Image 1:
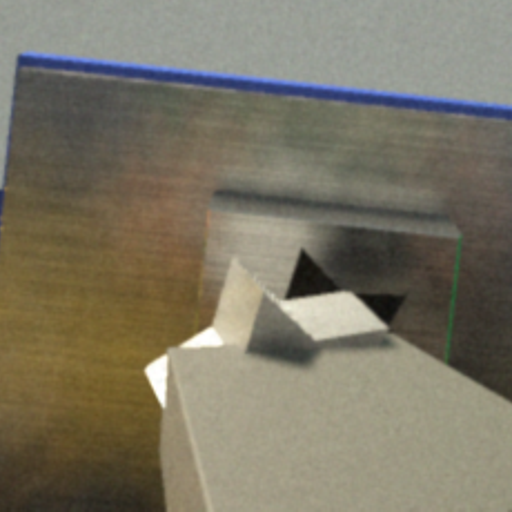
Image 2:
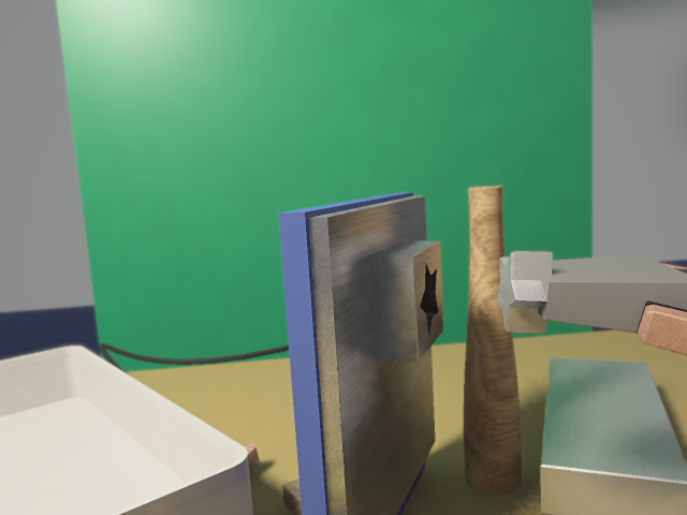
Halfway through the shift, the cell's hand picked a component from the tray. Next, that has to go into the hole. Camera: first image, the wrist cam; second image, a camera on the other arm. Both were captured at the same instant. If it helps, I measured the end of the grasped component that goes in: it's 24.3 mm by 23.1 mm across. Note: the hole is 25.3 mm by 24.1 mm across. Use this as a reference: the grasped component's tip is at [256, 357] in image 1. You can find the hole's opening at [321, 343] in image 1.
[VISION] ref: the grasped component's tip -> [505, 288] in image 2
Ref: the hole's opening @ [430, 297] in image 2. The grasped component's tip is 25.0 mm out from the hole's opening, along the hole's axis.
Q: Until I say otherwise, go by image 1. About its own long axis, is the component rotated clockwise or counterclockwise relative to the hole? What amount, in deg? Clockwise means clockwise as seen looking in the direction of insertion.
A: Counterclockwise, 3 degrees
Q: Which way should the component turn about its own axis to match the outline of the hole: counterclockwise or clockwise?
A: Clockwise
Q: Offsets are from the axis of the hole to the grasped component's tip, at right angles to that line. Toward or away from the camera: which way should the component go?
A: Away from the camera
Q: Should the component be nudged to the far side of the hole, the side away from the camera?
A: Yes
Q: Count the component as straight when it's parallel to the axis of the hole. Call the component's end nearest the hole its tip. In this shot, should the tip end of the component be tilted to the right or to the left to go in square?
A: It should be tilted to the right.
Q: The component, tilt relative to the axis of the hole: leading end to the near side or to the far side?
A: Near side
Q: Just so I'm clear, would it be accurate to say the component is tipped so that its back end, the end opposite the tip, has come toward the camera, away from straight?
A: No
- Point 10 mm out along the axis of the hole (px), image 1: [323, 368]
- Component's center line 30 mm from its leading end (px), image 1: [360, 501]
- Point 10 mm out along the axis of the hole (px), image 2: [460, 297]
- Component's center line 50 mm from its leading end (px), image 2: [677, 294]
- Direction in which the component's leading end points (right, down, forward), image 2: [-1.00, -0.03, 0.04]
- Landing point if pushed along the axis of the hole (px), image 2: [422, 287]
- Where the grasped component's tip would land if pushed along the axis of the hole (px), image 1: [261, 298]
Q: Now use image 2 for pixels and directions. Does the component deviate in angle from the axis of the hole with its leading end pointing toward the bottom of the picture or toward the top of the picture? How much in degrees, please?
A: Up, 1 degree
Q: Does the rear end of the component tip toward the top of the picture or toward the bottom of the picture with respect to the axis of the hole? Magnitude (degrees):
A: Down, 1 degree
